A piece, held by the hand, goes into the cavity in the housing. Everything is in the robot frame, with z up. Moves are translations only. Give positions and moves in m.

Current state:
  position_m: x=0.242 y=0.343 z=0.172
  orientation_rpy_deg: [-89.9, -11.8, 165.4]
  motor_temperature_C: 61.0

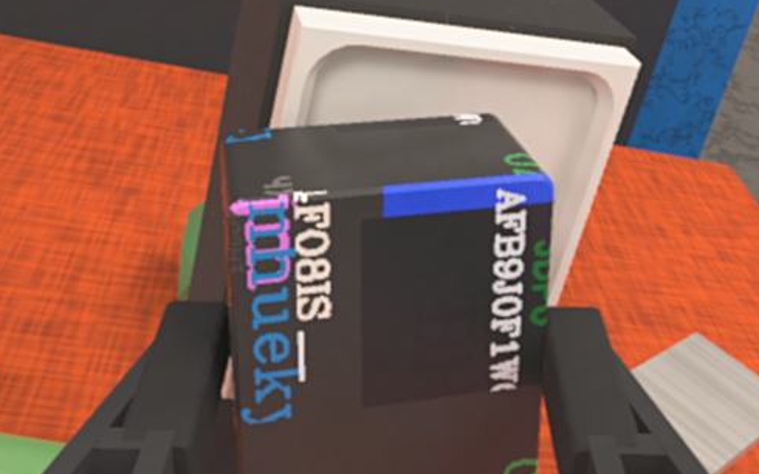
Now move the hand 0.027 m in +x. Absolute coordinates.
x=0.269 y=0.343 z=0.172
